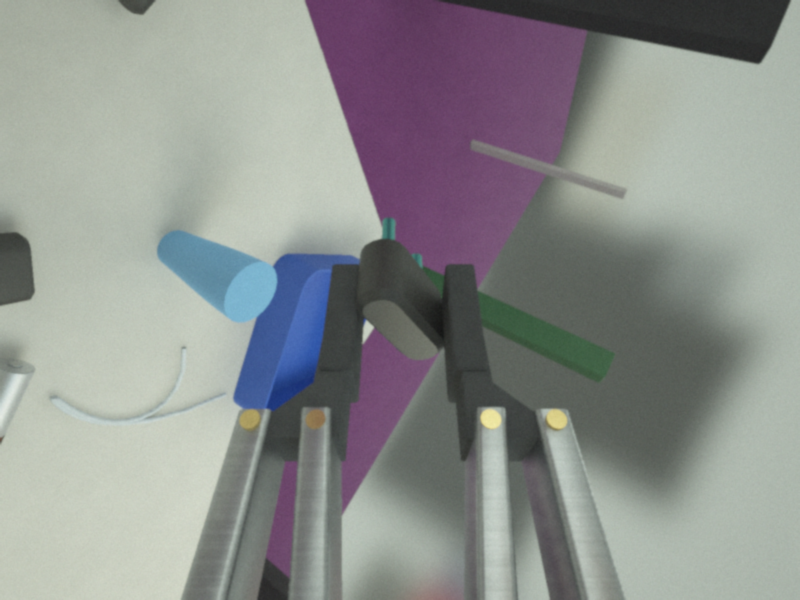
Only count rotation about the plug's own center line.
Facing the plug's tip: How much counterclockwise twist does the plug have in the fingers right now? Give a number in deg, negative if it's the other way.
-30.2
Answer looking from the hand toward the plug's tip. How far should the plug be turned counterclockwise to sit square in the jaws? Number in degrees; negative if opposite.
-30.2
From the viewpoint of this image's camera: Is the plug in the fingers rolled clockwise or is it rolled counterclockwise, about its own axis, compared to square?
counterclockwise
